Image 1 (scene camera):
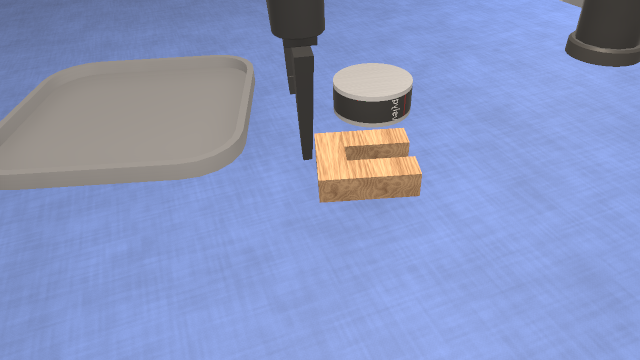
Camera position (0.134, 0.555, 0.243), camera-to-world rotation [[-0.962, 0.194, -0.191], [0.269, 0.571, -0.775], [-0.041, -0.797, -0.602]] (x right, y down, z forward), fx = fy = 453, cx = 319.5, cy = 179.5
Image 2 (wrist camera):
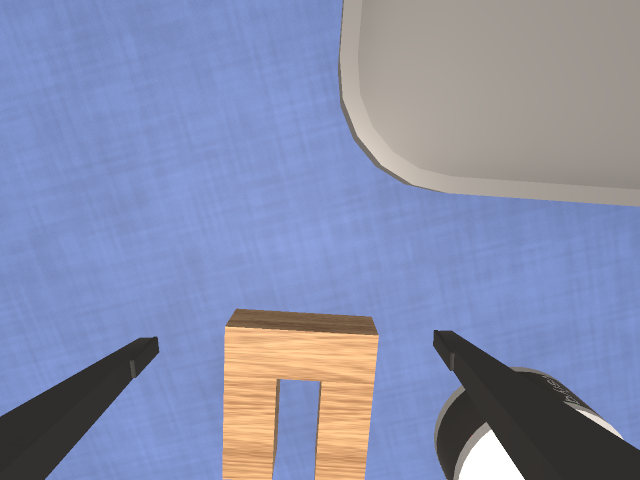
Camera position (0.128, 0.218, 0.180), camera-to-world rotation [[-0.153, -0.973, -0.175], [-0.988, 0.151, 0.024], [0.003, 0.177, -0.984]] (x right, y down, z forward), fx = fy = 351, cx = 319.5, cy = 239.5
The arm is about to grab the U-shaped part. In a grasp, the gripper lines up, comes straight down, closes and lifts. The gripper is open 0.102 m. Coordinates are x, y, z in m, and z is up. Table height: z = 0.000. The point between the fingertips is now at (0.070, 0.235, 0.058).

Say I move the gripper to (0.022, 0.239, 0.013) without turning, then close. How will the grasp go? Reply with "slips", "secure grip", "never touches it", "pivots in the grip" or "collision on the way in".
secure grip
